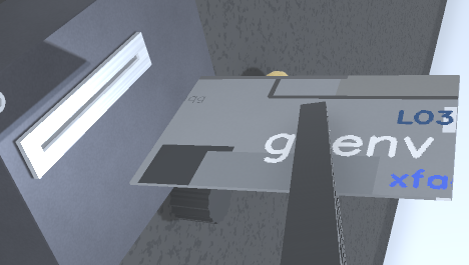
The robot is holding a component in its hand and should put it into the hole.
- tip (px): [169, 124]
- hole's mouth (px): [95, 97]
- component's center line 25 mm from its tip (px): [244, 126]
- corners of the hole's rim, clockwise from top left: [44, 144], [136, 56], [137, 59], [46, 148]
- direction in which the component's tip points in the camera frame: [-0.96, -0.01, 0.28]
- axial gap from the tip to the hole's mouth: 30.3 mm
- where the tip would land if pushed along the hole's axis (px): [88, 119]
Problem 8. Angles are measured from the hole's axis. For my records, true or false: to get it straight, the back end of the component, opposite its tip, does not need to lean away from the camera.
True
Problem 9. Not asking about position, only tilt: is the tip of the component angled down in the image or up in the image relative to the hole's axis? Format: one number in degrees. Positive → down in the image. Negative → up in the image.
2
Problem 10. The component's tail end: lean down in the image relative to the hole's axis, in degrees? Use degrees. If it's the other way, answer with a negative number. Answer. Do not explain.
-2
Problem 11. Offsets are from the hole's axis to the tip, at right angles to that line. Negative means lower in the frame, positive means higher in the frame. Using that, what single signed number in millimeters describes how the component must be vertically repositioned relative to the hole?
+7.1 mm
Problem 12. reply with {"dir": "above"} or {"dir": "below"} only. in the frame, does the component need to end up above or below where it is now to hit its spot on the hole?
{"dir": "above"}
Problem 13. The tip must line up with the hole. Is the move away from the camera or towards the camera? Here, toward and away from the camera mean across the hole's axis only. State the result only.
away
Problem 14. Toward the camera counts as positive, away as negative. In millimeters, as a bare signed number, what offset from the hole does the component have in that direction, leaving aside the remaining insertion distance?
3.1
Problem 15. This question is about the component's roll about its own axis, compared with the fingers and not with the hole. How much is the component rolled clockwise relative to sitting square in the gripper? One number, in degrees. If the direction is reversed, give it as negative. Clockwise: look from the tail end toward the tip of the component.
-1
